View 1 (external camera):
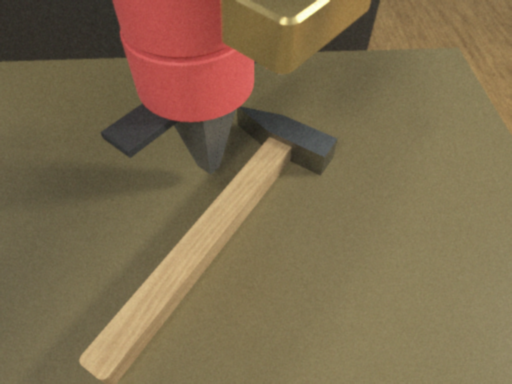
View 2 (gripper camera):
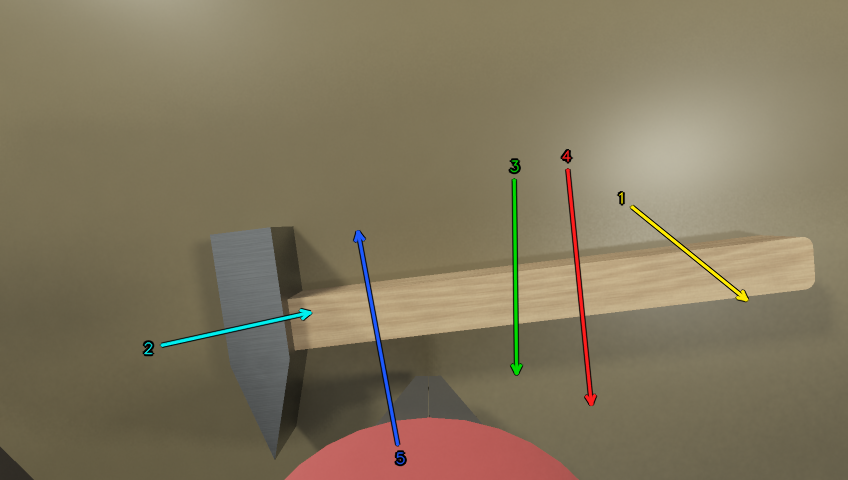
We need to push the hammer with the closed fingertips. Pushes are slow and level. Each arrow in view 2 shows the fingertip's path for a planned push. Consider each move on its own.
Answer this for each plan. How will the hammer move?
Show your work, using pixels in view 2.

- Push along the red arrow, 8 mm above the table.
Center of mass: [304, 313]
Path: [567, 170] to [591, 404]
Looking along the push, its line passes 115 mm left of the center of mass.
Pushing on the left turns it clockwise.
Answer: It slides, and turns clockwise by about 30° (seen from above).

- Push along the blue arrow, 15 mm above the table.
Center of mass: [304, 313]
Path: [397, 444] to [358, 232]
Looking along the push, its line passes 29 mm right of the center of mass.
Pushing on the right turns it counterclockwise.
Answer: It slides, and turns counterclockwise by about 50° (seen from above).
